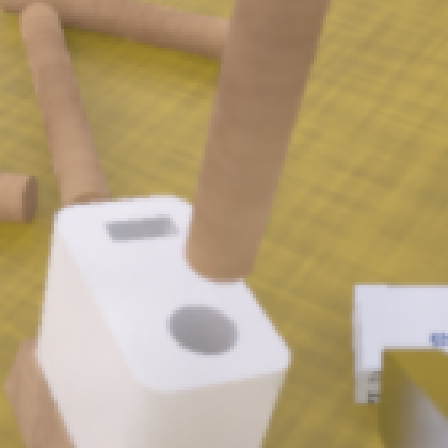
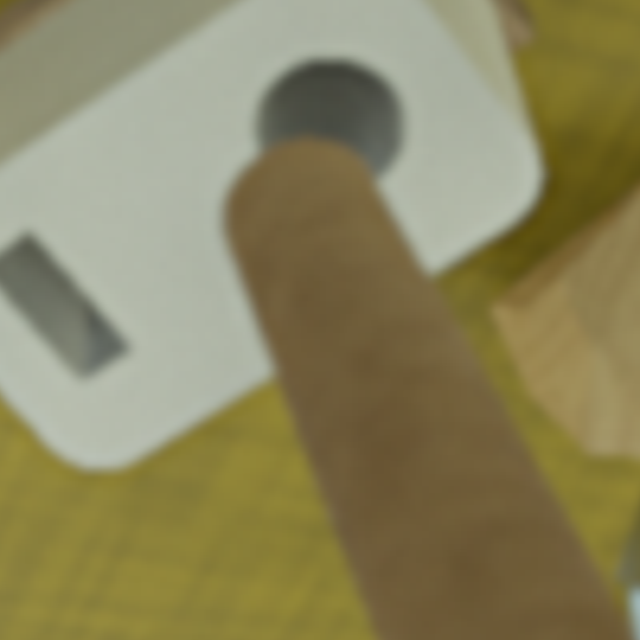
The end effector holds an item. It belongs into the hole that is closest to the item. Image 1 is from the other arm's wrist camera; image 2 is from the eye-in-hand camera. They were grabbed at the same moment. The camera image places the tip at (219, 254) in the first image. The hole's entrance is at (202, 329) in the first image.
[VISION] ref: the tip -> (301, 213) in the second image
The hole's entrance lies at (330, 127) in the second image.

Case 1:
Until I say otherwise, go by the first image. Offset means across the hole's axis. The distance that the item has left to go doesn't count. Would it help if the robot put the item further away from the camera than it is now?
No
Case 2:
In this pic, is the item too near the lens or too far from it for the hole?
Too far
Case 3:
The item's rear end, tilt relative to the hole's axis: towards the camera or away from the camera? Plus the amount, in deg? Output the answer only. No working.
Towards, 11 degrees
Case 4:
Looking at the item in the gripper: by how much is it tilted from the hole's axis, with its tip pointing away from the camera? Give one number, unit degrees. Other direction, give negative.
11
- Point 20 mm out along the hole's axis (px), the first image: (230, 226)
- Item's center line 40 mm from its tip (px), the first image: (272, 38)
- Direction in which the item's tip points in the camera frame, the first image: [-0.12, 0.67, 0.74]
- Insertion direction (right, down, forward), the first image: [-0.17, 0.79, 0.59]
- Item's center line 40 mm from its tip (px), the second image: (472, 576)
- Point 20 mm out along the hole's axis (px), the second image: (336, 255)
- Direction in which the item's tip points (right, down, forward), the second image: [-0.24, -0.31, 0.92]
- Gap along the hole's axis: 13.1 mm
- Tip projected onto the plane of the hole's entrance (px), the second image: (300, 133)
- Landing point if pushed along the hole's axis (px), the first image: (202, 319)
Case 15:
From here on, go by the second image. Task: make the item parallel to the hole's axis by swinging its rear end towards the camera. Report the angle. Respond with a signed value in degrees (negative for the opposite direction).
1
